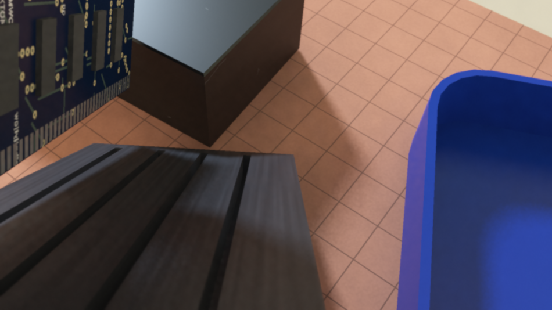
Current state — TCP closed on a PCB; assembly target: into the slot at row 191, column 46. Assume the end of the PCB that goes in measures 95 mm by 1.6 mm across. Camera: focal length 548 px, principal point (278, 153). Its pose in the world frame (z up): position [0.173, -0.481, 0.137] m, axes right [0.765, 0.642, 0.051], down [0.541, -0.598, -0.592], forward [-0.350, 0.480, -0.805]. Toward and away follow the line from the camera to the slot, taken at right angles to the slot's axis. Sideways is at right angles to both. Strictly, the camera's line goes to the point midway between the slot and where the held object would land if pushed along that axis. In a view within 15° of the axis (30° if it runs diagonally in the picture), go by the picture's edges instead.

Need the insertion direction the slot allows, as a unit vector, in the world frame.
[0.42, -0.54, -0.72]
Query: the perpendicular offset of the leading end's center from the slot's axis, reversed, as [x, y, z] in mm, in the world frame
[3.6, -4.4, 5.4]
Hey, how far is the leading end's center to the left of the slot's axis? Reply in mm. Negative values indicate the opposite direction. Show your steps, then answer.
Leading end at (61, 131), slot at (46, 191)
Gap along the axis ≈ 9.9 mm
Pushed straight in, it lands at (62, 181)
Its miss has a component of 15.5 px to the right
Scale that way ≈ 5.71 px/mm
Offset = 15.5 / 5.71 = 2.7 mm
So: -2.7
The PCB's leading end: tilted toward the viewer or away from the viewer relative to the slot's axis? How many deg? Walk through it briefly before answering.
If it were straight, the PCB would be seen about 81° from end-on
It's seen about 73° from end-on
Its tail end leans 81 - 73 = 8° toward the viewer, so its leading end points away from the viewer
So: 8° away
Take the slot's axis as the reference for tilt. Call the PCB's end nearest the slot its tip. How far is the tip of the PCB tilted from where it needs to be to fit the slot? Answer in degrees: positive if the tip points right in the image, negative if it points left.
-2°
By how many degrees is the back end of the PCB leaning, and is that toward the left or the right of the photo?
2°, toward the right.
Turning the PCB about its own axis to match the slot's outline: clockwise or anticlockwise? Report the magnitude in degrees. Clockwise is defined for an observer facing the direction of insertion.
0°
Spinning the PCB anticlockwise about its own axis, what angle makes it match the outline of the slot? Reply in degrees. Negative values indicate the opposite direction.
0
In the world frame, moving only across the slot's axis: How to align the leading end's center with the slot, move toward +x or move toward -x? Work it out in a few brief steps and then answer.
Move to the right ≈ -2.7 mm, along [0.57, 0.78, -0.25]
Move away from the viewer ≈ -7.3 mm, along [-0.70, 0.31, -0.64]
x: -2.7 × 0.57 + -7.3 × -0.7 = 3.6 mm
So: +x
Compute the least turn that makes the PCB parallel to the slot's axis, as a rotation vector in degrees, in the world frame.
[-3, -7, 3]
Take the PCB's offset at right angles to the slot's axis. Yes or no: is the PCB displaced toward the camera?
No
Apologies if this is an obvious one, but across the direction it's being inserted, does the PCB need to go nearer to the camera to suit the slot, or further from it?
nearer
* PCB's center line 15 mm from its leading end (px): (63, 54)
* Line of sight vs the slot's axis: 76°
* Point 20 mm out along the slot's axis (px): (45, 80)
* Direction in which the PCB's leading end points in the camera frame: [-0.14, 0.95, 0.29]
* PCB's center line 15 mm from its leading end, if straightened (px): (61, 52)
